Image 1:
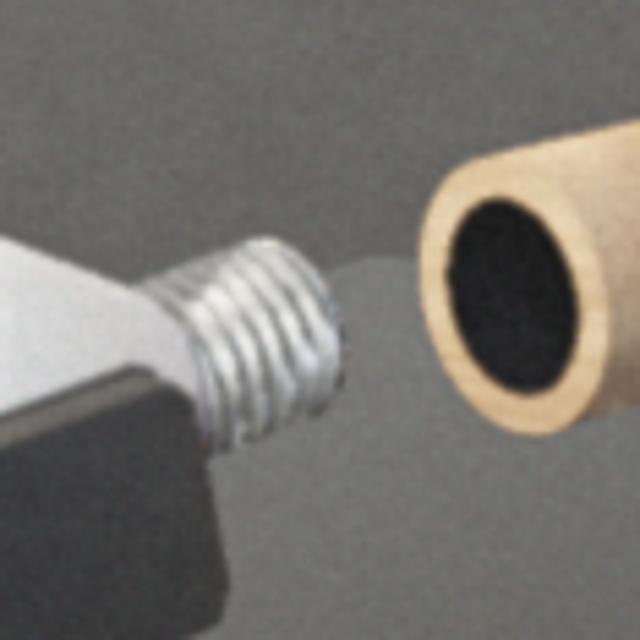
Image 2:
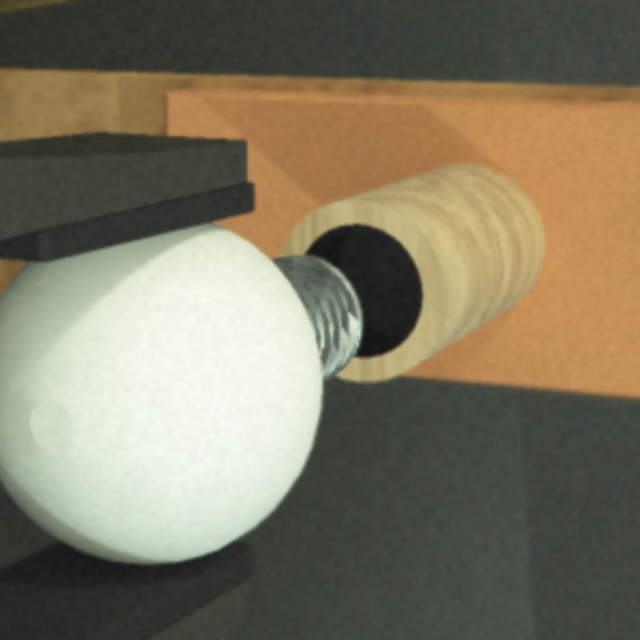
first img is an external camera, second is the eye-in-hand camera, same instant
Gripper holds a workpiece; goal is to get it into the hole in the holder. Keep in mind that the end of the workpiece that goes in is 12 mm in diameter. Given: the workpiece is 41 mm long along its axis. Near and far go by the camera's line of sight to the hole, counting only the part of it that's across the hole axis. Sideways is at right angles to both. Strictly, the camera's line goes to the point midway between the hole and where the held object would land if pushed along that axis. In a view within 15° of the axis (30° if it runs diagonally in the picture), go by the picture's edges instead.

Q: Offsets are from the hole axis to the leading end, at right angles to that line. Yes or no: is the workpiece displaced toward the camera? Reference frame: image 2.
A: Yes
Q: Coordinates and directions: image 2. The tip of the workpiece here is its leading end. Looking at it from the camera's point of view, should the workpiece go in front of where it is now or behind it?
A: behind
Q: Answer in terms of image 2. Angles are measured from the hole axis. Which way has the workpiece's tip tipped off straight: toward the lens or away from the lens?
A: Toward the lens, by 5°.
